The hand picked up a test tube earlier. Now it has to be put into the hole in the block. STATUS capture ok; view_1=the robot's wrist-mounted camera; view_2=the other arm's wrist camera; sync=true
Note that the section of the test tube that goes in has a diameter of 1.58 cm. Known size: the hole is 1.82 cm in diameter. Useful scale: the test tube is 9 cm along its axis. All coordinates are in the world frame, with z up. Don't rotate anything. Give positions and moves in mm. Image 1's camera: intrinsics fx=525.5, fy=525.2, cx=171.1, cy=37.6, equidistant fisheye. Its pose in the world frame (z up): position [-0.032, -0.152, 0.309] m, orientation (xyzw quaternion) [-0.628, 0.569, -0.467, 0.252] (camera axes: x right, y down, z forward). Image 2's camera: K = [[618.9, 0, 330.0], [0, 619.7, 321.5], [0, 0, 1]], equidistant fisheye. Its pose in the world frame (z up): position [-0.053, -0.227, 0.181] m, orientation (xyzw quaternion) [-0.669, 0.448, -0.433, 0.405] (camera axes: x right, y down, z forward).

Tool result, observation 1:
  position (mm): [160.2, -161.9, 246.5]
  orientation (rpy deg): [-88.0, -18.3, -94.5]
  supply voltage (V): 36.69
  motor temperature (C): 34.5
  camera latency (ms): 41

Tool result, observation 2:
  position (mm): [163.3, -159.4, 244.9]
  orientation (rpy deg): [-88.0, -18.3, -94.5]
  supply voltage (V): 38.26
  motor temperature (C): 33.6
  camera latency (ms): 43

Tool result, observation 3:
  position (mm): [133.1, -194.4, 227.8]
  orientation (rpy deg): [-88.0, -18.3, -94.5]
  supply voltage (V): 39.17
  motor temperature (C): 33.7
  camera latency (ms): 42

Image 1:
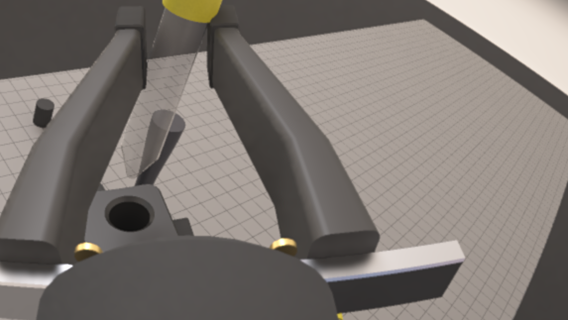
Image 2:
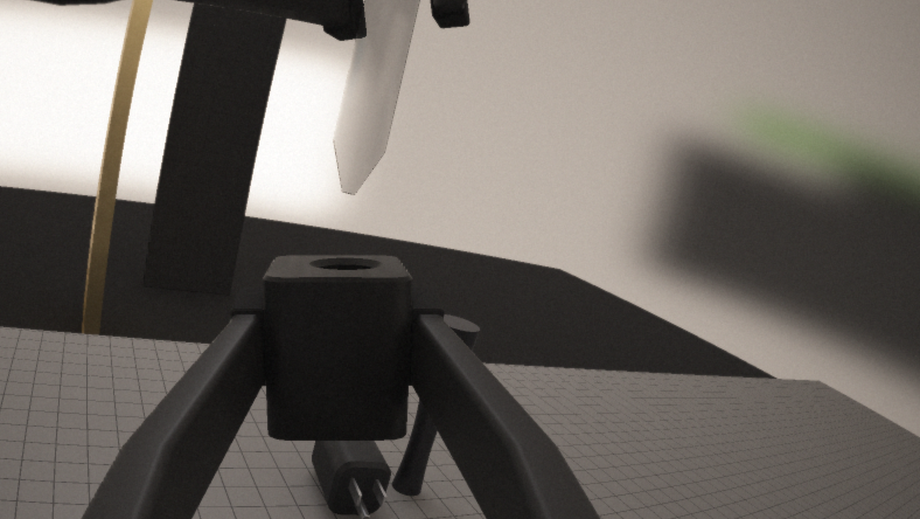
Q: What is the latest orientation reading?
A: [-88.0, -18.3, -94.5]
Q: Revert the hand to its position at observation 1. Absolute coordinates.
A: [160.2, -161.9, 246.5]
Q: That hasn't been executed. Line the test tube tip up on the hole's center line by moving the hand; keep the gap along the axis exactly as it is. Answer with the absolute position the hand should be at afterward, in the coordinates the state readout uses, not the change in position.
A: [130.6, -194.3, 227.8]
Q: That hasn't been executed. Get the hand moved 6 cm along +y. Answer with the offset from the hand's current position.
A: [0.0, 60.0, 0.0]
